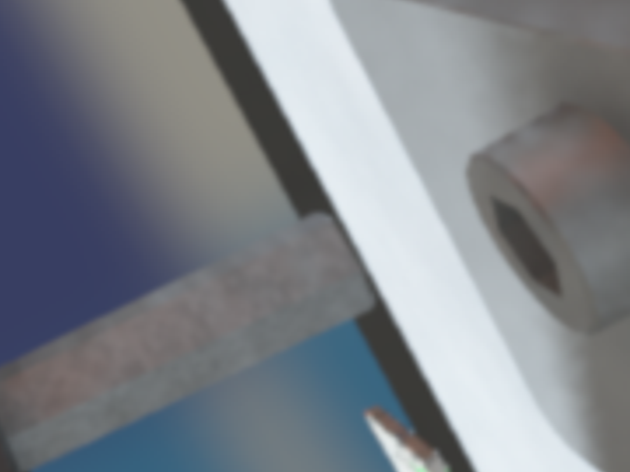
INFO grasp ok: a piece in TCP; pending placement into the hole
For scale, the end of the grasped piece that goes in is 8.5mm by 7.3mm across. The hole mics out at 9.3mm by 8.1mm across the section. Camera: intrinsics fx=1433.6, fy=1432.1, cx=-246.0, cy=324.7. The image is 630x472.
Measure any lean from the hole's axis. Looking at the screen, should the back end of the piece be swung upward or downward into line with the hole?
downward
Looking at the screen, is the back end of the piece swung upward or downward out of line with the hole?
upward
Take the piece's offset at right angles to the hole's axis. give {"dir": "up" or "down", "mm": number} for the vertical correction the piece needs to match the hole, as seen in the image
{"dir": "down", "mm": 6}
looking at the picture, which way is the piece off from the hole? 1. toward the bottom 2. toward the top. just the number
2
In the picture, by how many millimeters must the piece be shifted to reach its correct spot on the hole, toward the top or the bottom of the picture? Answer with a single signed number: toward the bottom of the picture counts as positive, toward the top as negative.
+6 mm
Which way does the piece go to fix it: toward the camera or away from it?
Away from the camera, 3 mm.
